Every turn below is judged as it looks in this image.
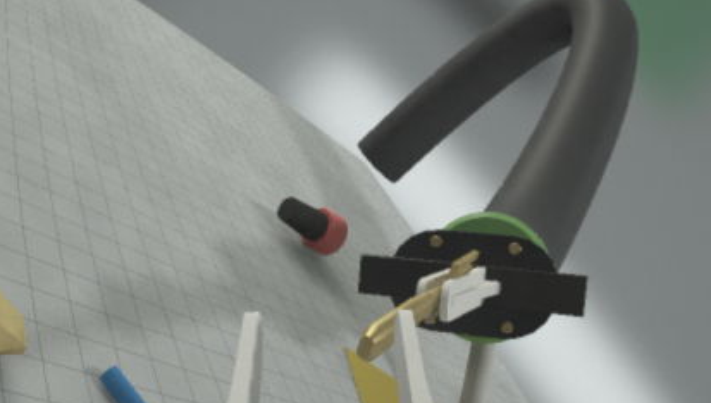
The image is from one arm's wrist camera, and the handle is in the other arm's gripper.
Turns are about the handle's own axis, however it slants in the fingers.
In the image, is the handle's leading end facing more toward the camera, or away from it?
toward
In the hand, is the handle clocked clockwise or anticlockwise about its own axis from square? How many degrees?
21° clockwise
